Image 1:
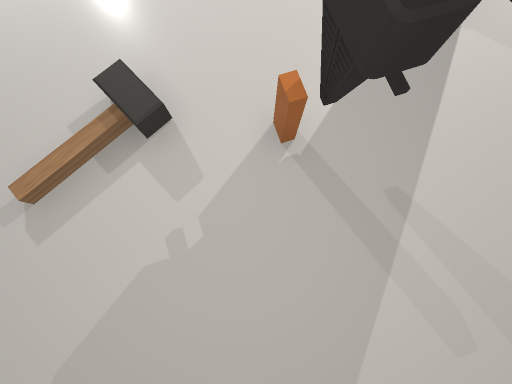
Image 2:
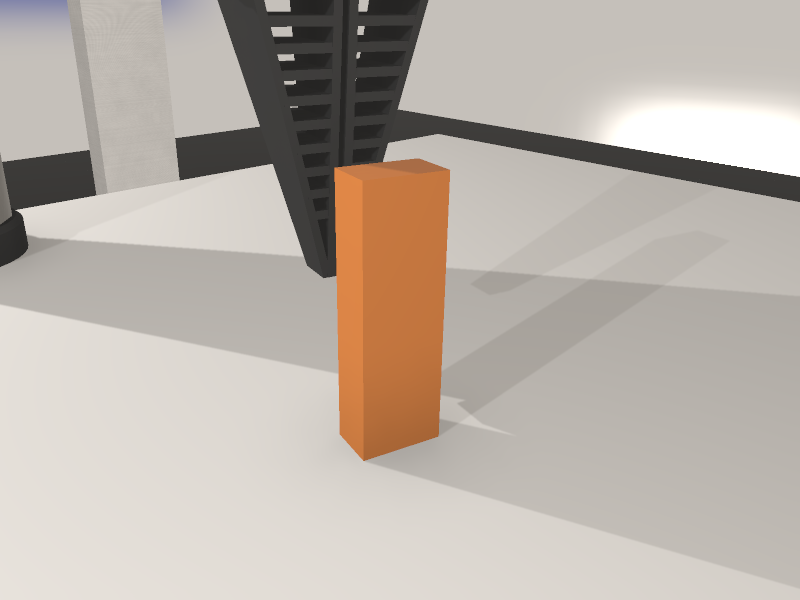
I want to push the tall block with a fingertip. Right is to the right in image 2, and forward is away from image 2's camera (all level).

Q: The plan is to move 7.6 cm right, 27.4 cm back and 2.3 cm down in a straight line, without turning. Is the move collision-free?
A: No.
